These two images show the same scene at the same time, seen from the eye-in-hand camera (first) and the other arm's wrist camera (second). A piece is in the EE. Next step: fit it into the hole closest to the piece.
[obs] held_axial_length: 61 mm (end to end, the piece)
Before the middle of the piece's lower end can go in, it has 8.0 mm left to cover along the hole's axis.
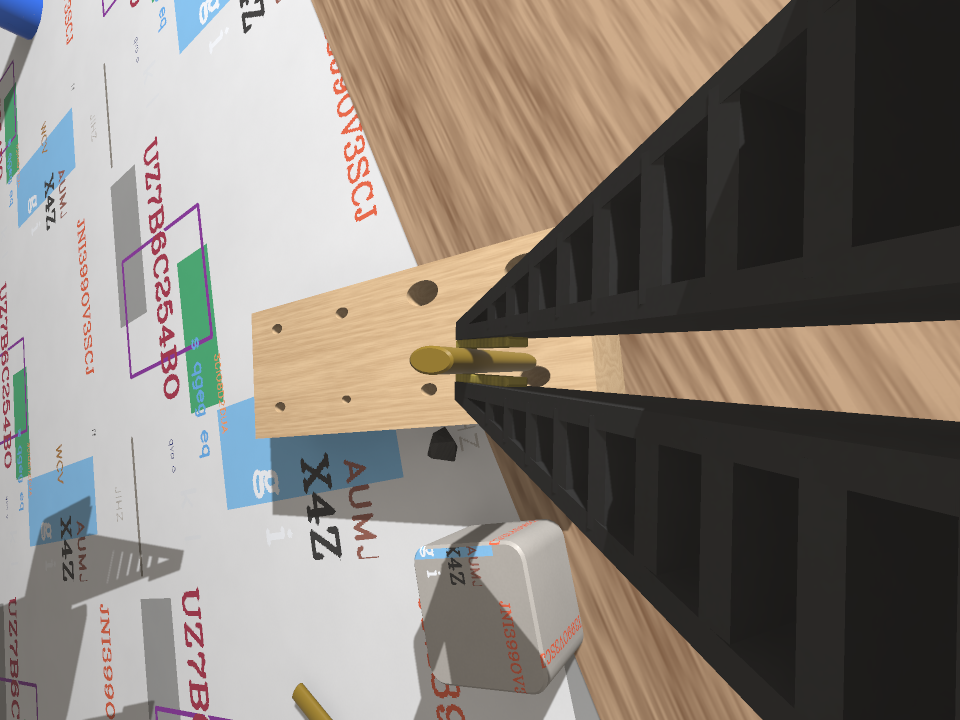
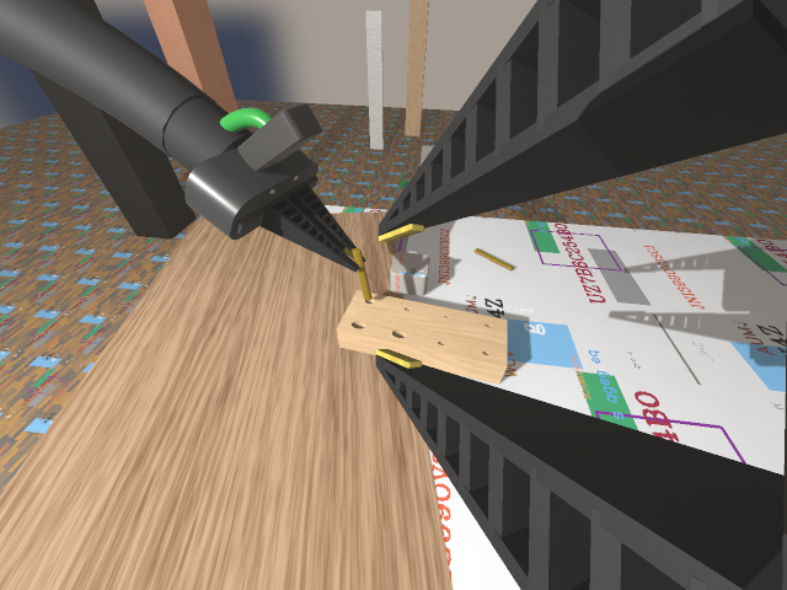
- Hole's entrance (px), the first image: (534, 377)
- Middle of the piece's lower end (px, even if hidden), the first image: (521, 362)
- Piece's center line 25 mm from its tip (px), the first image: (493, 361)
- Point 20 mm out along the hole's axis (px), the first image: (503, 376)
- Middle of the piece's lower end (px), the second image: (368, 298)
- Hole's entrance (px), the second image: (369, 301)
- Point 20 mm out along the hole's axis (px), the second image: (369, 287)
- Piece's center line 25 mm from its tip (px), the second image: (363, 279)
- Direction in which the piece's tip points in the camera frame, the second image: [0.14, 0.78, 0.60]
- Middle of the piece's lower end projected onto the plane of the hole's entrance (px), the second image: (368, 304)
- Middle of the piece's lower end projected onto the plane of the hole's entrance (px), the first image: (533, 363)
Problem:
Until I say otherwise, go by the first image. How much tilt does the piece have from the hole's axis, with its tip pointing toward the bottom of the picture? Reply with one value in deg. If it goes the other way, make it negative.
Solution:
-2
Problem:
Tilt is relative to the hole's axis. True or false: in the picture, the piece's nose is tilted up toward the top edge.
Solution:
True
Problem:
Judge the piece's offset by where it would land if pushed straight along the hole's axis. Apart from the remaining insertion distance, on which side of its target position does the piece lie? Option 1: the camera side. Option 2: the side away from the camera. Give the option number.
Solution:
2
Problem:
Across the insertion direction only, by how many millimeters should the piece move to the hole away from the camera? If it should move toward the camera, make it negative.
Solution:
-0.7 mm
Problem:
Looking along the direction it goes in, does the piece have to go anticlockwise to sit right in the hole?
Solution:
Yes
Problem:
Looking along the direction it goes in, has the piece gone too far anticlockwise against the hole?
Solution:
No
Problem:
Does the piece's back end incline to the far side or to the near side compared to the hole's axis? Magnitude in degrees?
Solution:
10° to the near side
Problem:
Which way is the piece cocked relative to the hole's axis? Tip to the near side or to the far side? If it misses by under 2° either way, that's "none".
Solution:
Far side
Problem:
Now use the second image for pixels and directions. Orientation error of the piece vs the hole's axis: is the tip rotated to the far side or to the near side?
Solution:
Near side
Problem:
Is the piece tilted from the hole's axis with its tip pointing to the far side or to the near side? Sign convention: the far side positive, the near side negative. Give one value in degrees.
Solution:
-7
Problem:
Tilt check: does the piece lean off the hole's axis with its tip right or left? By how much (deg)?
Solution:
8° right
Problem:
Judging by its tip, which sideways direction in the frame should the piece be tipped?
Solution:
Left
